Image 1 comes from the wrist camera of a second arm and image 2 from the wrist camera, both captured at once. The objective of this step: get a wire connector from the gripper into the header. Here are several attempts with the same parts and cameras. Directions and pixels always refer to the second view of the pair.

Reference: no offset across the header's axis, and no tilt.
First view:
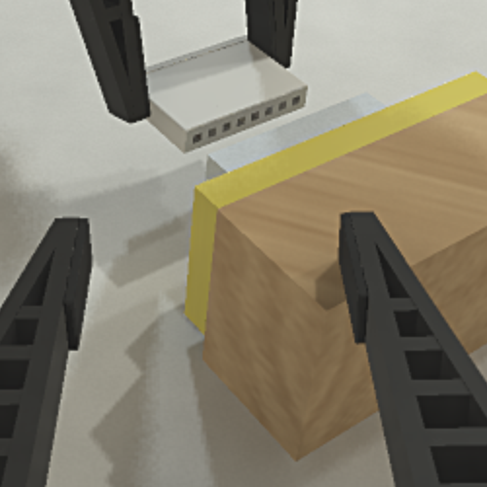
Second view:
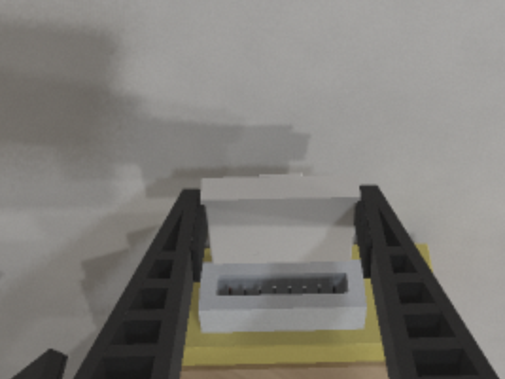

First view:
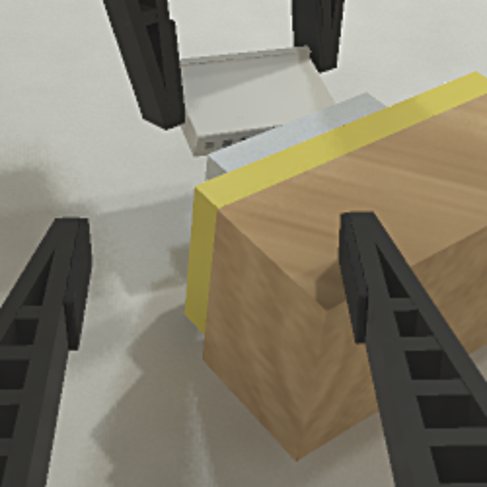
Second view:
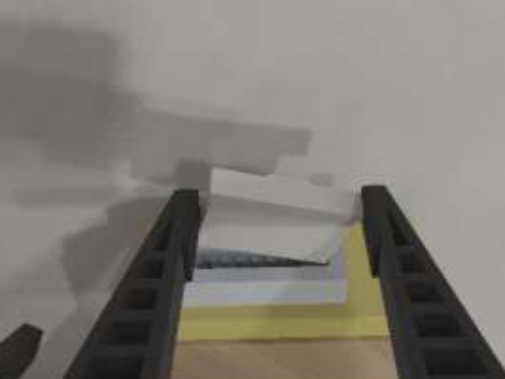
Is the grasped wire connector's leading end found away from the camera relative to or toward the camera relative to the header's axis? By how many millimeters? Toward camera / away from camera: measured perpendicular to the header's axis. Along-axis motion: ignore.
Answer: away, 0.1 mm
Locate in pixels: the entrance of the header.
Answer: (261, 257)
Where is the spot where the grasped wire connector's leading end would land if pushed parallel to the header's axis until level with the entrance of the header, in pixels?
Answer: (261, 256)
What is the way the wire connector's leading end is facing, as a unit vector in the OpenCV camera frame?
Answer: [-0.30, 0.56, 0.77]

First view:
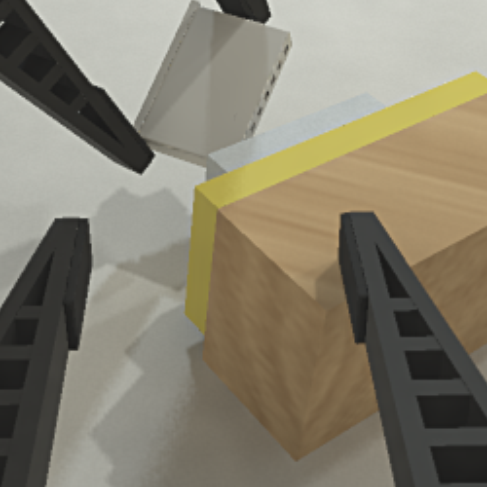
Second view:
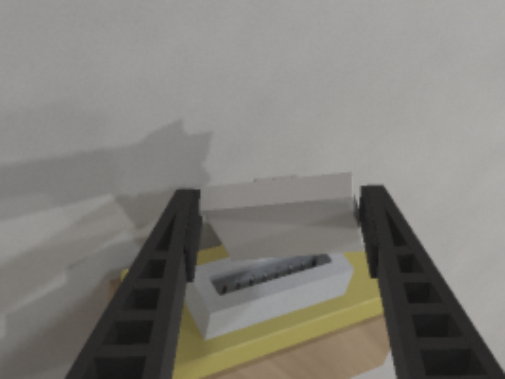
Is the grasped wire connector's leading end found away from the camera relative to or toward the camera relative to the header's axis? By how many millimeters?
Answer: toward, 1.2 mm
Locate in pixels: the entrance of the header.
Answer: (272, 269)
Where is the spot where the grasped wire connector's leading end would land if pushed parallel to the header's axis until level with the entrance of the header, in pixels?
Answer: (288, 277)
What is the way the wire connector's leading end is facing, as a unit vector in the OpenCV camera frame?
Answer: [0.24, 0.60, 0.77]
